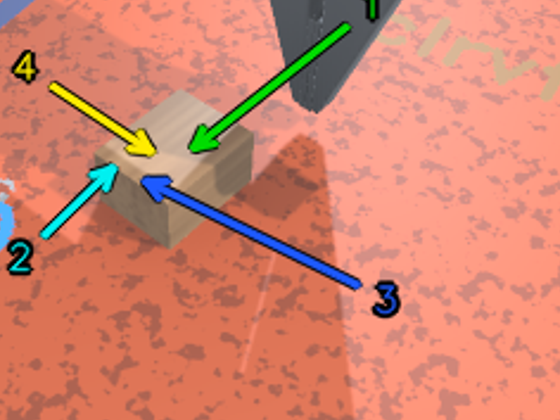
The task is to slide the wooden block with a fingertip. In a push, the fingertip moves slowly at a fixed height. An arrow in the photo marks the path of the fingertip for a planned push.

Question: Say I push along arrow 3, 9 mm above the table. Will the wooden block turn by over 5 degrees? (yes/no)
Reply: yes
